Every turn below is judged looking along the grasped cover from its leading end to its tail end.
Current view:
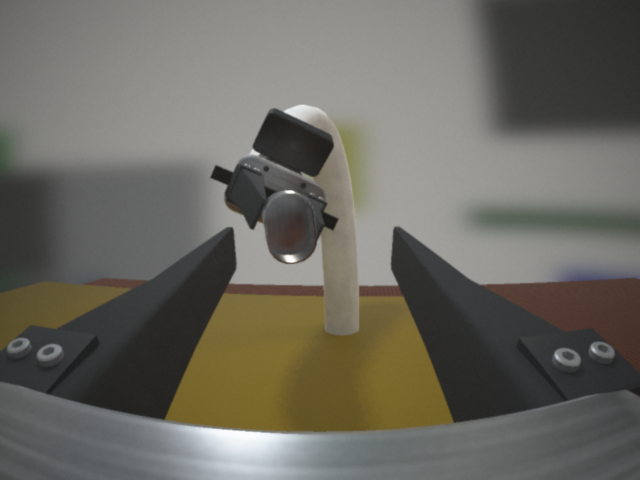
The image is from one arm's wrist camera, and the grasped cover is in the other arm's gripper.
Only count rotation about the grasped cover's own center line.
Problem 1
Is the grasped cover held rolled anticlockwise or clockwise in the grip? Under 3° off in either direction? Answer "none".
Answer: Anticlockwise
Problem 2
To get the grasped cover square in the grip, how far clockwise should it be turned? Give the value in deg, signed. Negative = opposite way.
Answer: 32
